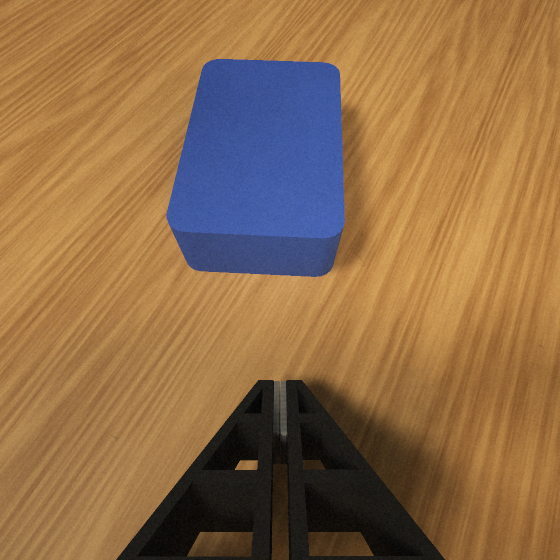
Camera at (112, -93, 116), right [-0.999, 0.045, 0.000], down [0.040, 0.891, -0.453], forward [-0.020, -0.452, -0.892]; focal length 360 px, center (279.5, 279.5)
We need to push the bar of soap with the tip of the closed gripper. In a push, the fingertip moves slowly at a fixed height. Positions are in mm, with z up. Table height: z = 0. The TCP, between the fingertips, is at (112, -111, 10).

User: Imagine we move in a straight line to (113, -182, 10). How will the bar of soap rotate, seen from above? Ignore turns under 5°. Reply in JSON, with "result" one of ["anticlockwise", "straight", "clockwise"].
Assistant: {"result": "straight"}

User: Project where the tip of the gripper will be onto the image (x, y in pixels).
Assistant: (268, 197)

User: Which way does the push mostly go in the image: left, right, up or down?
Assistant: up

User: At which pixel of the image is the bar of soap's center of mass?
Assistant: (265, 161)

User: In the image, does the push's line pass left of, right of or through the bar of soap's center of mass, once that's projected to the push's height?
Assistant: Through it
